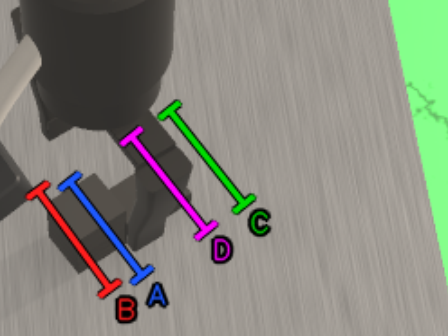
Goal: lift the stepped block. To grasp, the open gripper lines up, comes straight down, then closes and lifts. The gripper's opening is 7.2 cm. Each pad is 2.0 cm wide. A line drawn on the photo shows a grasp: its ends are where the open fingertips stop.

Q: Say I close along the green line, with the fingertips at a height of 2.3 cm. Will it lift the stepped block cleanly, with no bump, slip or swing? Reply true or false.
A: false
